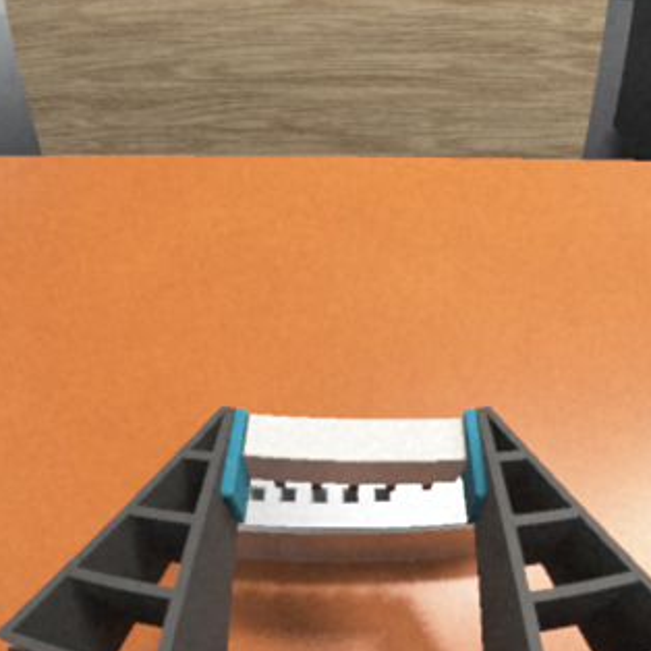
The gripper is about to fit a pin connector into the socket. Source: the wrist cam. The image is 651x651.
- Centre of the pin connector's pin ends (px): [353, 486]
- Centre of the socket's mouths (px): [319, 495]
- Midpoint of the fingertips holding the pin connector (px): [355, 429]
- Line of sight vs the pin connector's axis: 22 deg
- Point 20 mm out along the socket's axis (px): [313, 458]
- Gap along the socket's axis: 18.2 mm
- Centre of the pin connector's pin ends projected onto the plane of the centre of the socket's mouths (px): [354, 517]
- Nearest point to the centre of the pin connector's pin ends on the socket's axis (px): [313, 462]
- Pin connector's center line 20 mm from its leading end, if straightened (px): [351, 442]
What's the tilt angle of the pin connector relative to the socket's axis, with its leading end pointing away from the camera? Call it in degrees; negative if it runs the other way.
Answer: 4
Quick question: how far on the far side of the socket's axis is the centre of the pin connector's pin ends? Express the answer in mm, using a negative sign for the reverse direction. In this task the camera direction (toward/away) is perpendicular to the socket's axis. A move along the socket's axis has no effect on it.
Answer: -7.4
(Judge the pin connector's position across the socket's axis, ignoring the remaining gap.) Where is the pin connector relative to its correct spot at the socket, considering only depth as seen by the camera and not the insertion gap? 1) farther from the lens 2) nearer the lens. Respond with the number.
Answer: 2
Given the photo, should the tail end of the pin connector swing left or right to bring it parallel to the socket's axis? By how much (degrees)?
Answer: Left, 2 deg
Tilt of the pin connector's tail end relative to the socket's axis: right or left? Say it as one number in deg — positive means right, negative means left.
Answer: 2
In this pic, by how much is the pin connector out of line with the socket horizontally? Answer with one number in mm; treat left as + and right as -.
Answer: -8.3 mm
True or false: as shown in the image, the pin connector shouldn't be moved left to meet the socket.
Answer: False
